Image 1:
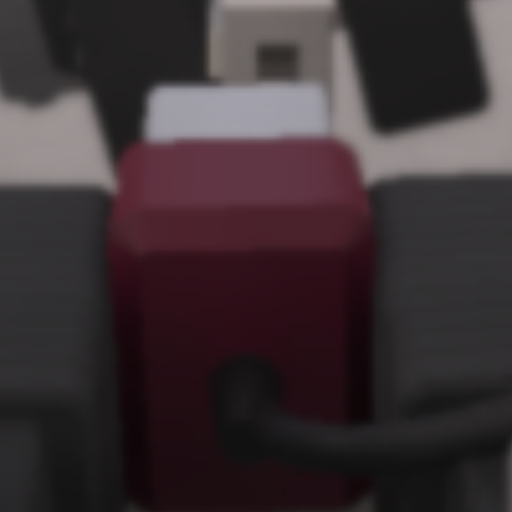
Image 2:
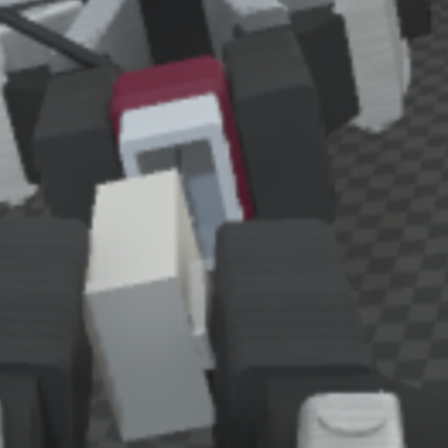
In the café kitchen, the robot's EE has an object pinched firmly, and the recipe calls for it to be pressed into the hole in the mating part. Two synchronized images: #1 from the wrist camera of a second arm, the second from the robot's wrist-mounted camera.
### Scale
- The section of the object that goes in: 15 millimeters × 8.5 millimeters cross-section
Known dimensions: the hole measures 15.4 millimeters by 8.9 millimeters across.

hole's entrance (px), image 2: (185, 203)
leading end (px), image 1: (278, 99)
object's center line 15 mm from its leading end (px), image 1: (277, 40)
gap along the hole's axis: 13.5 mm
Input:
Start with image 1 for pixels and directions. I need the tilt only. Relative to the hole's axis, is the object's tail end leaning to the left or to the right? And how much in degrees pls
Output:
1 deg right
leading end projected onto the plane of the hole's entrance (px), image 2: (154, 187)
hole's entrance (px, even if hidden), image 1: (240, 208)
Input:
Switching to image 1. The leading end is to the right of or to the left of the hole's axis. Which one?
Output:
right
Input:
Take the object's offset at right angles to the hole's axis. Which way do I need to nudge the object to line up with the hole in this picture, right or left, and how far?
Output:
Left, 3.2 mm
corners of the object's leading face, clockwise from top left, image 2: (98, 184), (176, 167), (208, 287), (133, 302)
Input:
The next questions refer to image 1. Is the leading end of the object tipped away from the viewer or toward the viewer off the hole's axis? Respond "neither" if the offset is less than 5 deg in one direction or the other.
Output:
neither
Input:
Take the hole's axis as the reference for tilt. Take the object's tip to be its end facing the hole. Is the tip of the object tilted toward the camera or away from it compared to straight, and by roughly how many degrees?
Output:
Toward the camera, 2°
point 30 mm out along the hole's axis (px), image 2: (192, 330)
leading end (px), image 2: (154, 237)
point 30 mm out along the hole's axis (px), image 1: (236, 59)
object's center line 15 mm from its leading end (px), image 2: (151, 310)
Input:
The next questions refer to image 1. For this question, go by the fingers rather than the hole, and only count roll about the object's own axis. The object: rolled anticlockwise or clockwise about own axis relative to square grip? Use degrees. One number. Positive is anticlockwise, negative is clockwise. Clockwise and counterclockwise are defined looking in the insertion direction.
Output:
+14
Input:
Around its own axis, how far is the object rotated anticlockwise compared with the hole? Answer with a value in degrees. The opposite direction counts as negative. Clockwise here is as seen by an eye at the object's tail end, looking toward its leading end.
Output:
+1
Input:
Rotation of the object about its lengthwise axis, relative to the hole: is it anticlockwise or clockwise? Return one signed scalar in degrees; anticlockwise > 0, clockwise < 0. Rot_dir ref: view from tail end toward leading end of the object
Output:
+1
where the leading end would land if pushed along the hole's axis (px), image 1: (284, 171)
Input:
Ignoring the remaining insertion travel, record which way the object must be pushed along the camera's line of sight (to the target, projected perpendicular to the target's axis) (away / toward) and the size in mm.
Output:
Away, 2.7 mm
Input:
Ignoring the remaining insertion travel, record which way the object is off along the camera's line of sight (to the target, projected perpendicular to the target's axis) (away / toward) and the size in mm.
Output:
Toward, 2.7 mm
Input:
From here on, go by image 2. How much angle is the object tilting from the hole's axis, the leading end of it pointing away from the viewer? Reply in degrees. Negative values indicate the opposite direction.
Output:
-3
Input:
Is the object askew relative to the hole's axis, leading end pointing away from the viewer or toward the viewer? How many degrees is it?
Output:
3 deg toward
